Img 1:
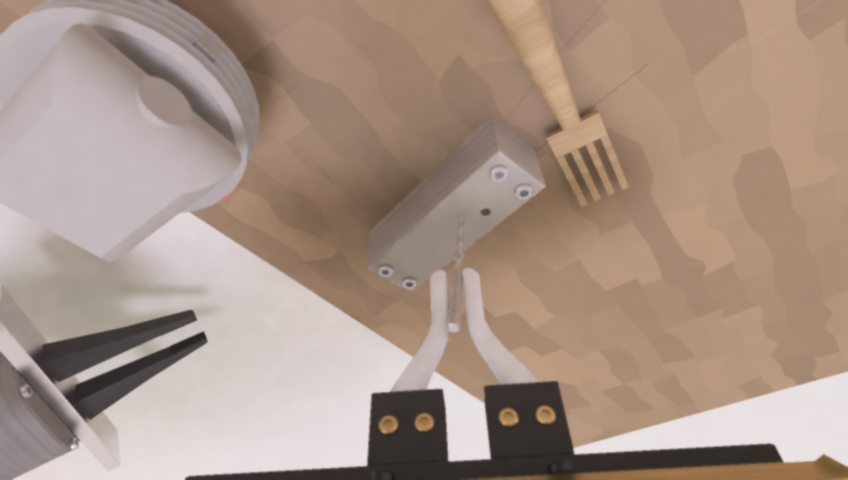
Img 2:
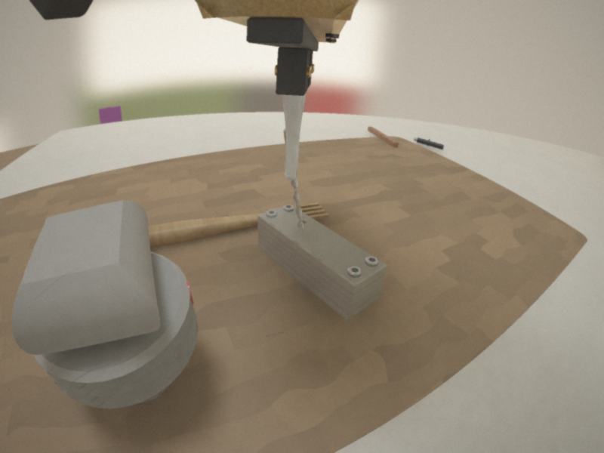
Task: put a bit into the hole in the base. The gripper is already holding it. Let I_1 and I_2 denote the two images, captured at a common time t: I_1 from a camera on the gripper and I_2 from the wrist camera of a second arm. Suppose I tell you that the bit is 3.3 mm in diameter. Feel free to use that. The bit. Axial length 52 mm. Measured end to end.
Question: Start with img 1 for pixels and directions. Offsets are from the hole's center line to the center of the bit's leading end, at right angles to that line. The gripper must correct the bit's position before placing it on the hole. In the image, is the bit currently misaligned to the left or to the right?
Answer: To the left
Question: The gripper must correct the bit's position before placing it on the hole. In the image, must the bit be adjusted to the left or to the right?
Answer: To the right
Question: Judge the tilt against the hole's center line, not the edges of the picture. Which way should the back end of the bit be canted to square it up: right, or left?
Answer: It should be canted right.
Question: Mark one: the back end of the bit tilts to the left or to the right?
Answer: left
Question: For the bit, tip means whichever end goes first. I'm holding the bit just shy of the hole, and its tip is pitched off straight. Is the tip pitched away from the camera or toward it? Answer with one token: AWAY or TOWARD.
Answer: AWAY
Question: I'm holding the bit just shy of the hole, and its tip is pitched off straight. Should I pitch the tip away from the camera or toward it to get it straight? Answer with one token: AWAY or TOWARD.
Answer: TOWARD
